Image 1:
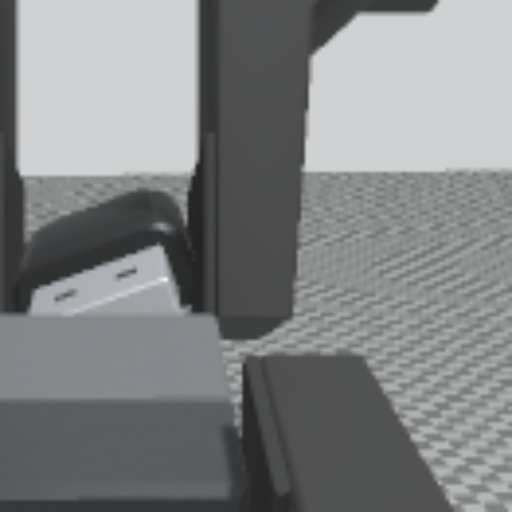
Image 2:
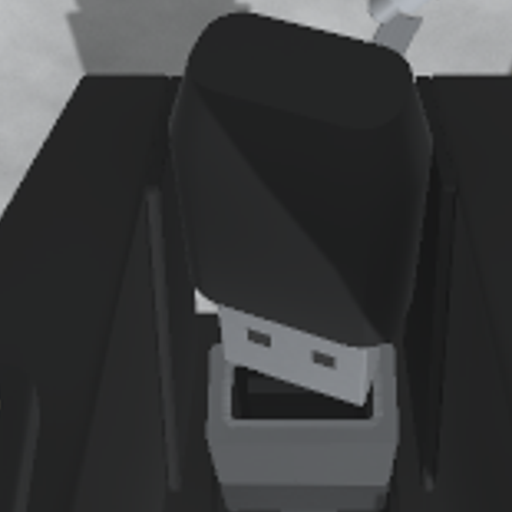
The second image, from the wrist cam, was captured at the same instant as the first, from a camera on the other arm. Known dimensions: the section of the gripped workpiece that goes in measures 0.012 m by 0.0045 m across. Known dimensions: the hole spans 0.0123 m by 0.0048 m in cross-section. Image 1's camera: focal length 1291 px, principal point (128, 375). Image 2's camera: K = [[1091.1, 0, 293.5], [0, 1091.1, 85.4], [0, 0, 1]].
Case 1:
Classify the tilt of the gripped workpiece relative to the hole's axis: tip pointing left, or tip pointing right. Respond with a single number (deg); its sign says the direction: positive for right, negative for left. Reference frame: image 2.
-1
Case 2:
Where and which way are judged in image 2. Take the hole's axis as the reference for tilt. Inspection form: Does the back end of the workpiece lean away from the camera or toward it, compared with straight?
The back end leans 8° away from the camera.
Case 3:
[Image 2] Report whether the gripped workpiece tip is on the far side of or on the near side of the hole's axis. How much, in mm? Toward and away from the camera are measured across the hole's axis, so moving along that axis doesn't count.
far side, 0.1 mm
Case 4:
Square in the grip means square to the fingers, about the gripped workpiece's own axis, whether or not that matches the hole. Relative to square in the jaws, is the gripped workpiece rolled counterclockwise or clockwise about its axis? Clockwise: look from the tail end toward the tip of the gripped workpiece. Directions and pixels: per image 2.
clockwise
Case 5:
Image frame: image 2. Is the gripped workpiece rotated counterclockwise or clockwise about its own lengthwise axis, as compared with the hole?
clockwise
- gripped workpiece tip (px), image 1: (104, 328)
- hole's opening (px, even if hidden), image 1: (104, 369)
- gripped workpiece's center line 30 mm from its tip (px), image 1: (107, 244)
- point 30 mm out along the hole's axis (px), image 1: (104, 229)
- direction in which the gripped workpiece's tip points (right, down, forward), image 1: [0.01, 0.32, -0.95]
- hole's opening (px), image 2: (302, 392)
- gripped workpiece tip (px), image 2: (301, 360)
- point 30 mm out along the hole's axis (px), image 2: (297, 236)
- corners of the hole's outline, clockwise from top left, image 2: (232, 365), (371, 365), (374, 419), (230, 420)
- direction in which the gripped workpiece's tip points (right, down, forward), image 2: [0.01, 0.68, 0.74]
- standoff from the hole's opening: 7.5 mm
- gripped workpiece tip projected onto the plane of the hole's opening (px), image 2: (302, 391)
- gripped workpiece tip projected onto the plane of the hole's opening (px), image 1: (104, 371)
